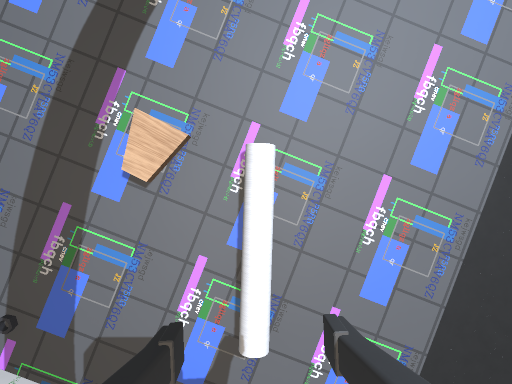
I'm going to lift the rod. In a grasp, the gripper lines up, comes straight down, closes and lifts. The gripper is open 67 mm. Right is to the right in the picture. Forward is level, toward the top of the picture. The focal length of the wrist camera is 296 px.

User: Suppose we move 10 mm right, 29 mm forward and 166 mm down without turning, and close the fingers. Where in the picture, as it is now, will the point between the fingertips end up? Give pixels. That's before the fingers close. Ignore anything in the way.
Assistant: [261, 232]

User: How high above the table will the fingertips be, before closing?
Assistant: 13 mm

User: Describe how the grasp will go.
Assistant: It's held firmly, and lifts cleanly.

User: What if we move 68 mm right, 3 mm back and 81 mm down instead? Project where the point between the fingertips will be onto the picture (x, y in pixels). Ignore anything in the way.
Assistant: [341, 288]

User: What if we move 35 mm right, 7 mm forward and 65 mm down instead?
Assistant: [301, 282]

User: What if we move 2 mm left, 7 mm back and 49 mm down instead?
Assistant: [249, 311]

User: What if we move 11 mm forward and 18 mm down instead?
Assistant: [253, 301]
